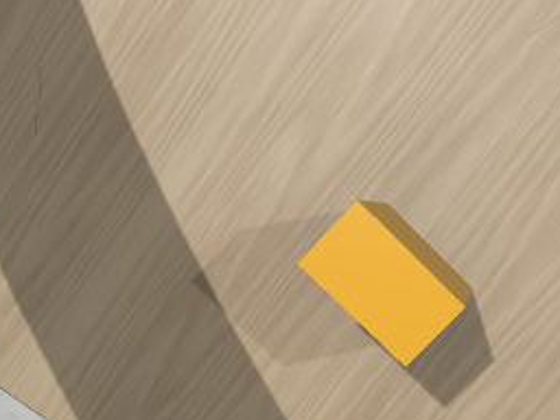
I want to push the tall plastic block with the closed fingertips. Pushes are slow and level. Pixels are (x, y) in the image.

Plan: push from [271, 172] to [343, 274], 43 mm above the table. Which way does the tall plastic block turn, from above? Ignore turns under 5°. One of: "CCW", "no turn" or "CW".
CCW

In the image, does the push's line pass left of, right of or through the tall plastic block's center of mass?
Left of it

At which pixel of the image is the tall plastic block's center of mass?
[395, 277]

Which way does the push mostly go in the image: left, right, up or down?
down
